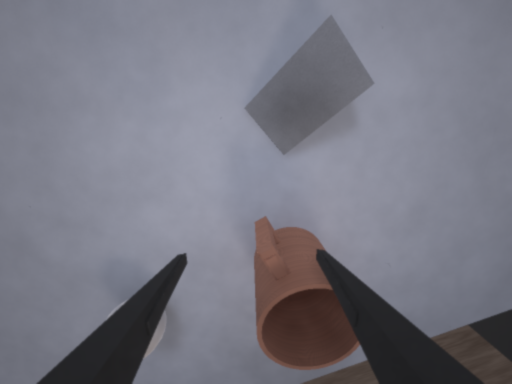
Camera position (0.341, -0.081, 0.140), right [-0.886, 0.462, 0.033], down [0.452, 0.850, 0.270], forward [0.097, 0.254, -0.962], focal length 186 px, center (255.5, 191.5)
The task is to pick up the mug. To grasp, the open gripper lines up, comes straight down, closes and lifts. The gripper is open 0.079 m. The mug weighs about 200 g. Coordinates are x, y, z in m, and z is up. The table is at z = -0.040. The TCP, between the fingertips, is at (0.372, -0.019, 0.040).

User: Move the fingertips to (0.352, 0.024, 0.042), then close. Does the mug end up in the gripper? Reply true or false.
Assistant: false

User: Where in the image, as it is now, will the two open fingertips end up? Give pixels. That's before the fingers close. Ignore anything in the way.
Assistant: (249, 296) and (368, 292)

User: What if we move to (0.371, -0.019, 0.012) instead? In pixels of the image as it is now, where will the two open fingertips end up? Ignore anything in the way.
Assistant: (200, 234) and (304, 231)

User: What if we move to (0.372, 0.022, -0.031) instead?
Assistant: (231, 246) and (307, 244)

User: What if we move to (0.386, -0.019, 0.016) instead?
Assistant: (181, 245) and (287, 242)

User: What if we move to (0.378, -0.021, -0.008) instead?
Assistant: (197, 224) and (289, 222)
